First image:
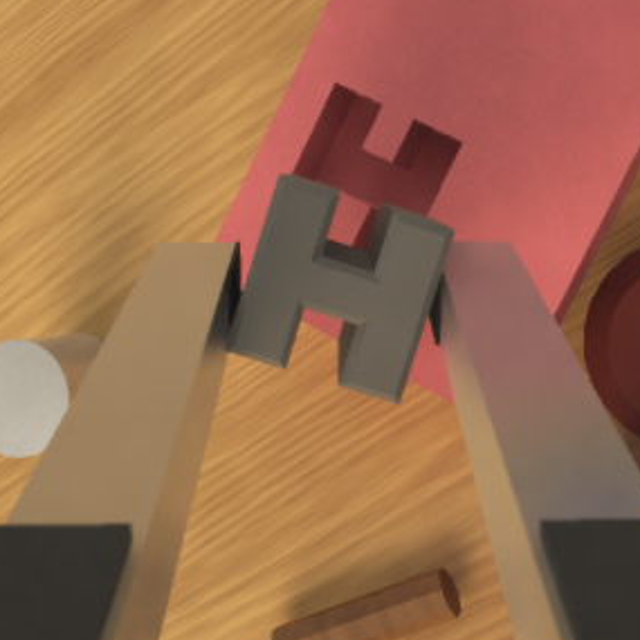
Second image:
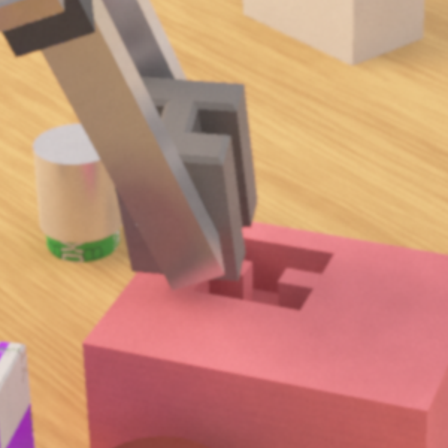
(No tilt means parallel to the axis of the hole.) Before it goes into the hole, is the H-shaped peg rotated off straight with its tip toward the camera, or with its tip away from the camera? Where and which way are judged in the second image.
It's rotated with its tip away from the camera.
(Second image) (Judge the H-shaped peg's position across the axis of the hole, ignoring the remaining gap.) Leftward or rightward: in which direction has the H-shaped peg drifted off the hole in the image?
Leftward
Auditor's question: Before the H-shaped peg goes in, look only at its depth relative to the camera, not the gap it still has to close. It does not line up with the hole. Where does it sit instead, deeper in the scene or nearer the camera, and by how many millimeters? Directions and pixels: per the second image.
Deeper in the scene, 1.0 mm
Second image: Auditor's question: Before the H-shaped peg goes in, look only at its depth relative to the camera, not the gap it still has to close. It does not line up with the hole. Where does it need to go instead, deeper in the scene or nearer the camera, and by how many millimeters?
Nearer the camera, 1.0 mm
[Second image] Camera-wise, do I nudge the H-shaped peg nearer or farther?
nearer
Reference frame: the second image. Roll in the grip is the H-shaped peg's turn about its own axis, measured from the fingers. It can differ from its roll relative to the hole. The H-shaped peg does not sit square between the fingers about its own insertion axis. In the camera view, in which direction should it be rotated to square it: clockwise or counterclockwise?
Counterclockwise
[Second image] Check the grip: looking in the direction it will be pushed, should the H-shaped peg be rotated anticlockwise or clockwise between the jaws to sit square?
It should be rotated anticlockwise between the jaws.
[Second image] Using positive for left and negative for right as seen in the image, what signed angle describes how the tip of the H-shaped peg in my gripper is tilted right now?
-4°
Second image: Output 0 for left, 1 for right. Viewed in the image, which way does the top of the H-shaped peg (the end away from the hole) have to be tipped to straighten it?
1
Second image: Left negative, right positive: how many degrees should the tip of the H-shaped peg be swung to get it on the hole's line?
-4°
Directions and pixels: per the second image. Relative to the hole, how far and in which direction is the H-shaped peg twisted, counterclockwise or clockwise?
It's twisted 9° counterclockwise.
